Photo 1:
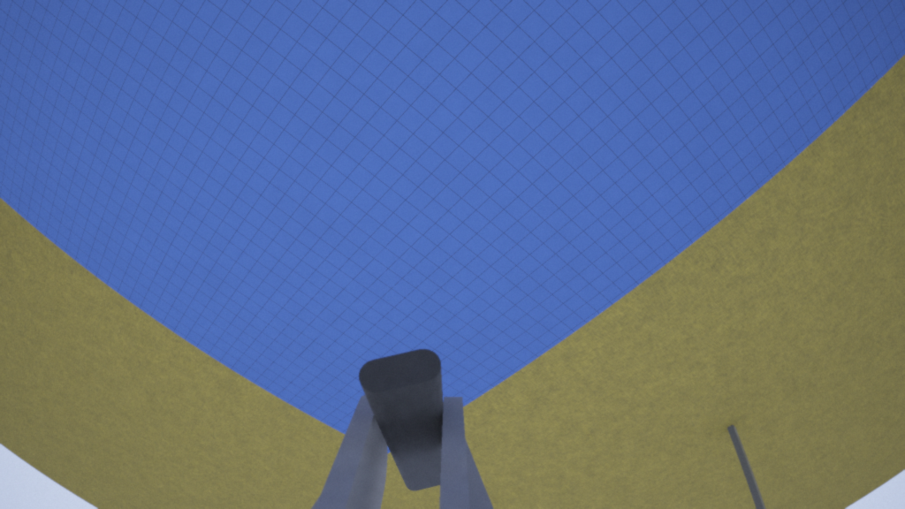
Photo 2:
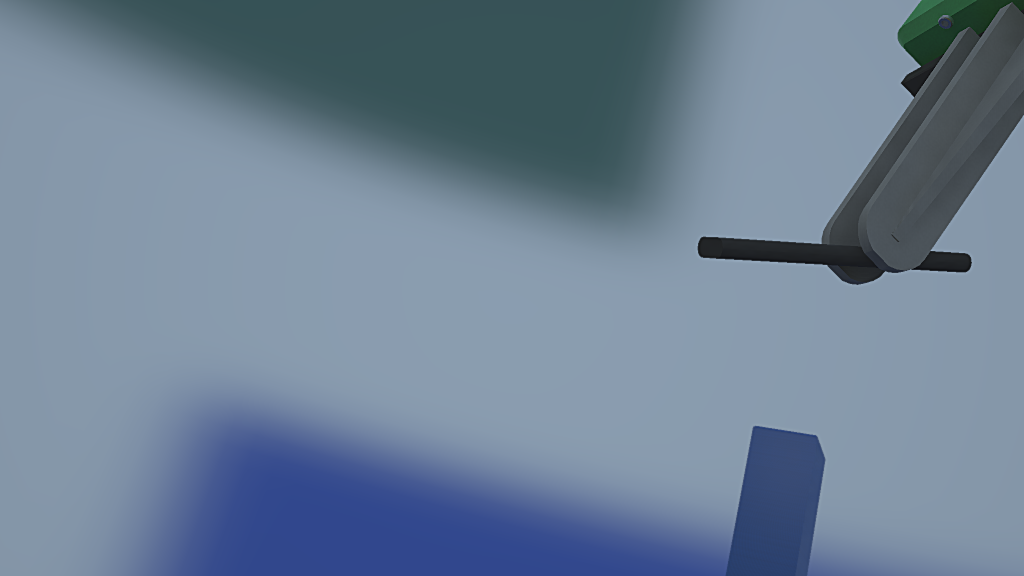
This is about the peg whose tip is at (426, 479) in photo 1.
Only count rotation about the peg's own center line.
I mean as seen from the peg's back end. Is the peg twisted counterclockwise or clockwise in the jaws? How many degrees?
Counterclockwise, 15.1 deg
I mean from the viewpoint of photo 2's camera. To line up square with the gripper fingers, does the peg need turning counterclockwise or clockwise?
Counterclockwise
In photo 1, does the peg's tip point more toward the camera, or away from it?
Away
